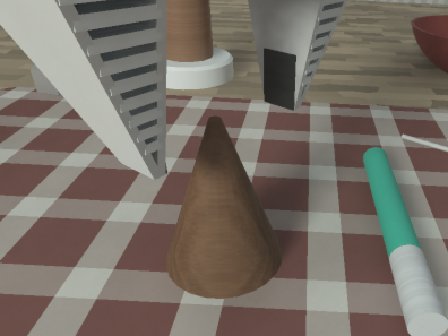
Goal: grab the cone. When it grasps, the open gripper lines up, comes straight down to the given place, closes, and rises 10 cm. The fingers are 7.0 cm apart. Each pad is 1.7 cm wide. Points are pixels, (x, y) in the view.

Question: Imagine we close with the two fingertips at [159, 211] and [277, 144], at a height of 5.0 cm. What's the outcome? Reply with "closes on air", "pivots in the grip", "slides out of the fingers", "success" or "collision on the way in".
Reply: success
